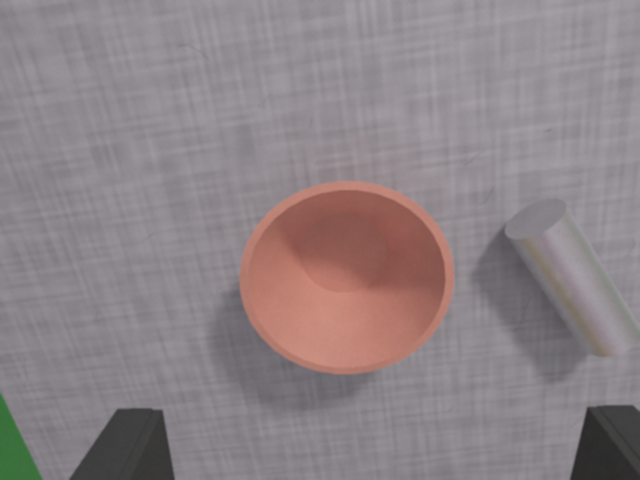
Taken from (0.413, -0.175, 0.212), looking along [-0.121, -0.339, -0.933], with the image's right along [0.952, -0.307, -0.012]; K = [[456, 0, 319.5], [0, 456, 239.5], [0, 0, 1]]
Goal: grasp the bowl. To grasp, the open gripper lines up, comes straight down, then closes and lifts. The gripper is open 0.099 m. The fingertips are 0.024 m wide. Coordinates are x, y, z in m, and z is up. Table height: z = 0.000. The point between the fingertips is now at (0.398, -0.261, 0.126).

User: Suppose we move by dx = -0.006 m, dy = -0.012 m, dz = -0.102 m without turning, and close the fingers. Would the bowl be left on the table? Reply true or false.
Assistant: false

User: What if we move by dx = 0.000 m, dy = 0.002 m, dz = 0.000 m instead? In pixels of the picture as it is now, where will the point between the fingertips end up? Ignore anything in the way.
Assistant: (369, 439)

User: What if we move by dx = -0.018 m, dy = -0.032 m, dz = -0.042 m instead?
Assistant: (335, 431)
